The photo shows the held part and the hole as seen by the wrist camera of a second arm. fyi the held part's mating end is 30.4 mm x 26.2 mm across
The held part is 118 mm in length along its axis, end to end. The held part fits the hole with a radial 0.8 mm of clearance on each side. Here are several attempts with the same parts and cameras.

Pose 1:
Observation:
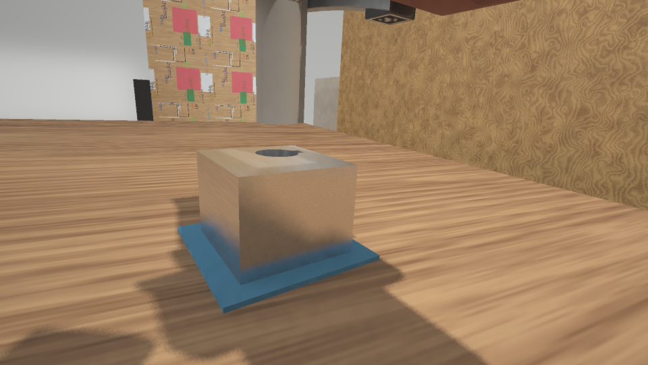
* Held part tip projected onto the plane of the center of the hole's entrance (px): [277, 152]

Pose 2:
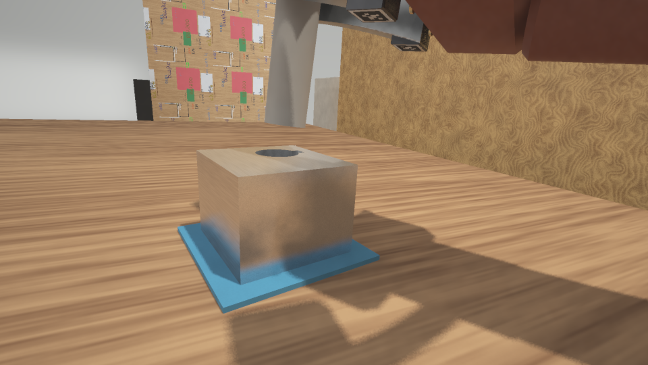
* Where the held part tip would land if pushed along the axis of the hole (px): [284, 152]

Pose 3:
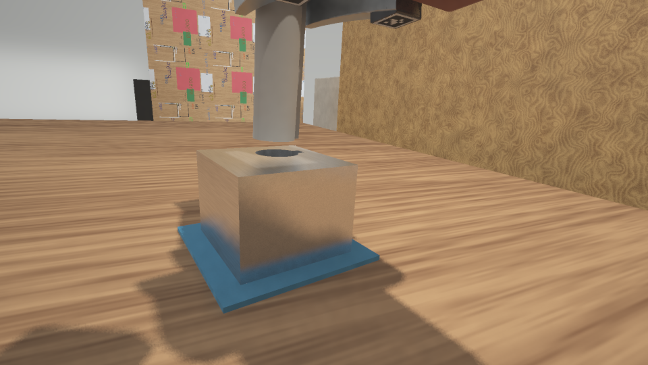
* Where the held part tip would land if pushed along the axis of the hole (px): [273, 153]

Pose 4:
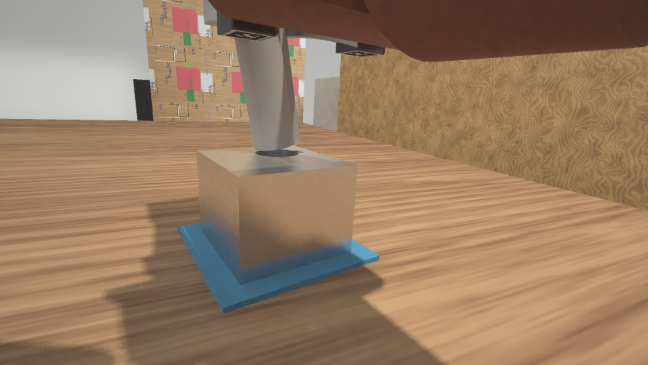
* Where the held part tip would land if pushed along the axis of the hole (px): [274, 151]

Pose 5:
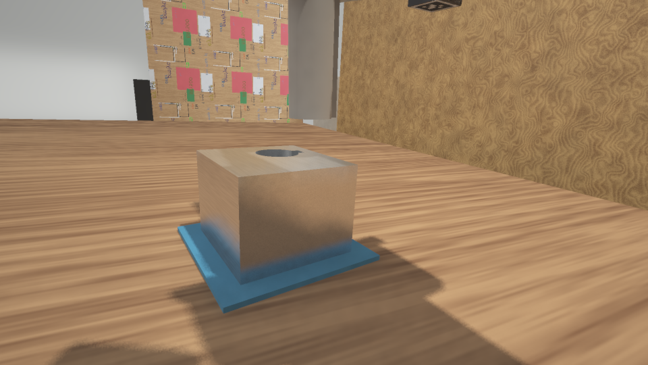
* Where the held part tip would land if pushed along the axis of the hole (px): [308, 155]
